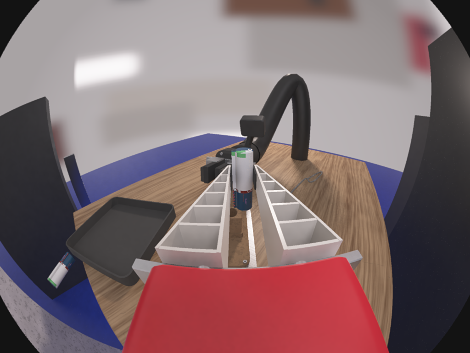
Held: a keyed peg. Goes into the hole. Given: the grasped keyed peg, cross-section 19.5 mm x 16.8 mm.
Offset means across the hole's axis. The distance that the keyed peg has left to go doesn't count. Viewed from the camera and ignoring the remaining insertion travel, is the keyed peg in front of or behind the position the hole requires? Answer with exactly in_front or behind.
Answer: in_front
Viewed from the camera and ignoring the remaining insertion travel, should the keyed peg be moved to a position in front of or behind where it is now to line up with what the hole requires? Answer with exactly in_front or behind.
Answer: behind
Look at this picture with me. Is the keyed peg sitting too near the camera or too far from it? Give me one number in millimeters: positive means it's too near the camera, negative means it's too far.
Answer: +6 mm
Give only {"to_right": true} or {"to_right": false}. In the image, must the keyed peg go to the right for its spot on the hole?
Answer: {"to_right": false}
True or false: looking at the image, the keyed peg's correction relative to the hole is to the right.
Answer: False
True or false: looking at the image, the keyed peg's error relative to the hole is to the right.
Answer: True
